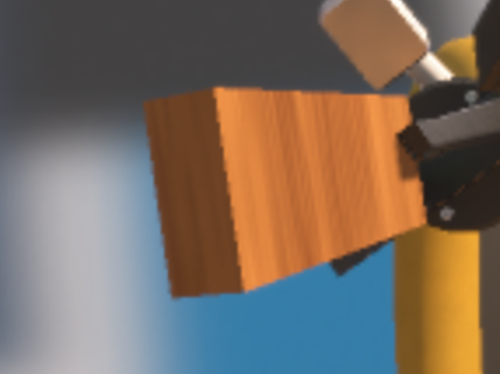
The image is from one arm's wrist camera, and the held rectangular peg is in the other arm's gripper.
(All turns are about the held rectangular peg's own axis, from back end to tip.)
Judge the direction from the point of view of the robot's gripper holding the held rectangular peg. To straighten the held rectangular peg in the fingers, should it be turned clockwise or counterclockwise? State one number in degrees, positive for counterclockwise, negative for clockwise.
-27
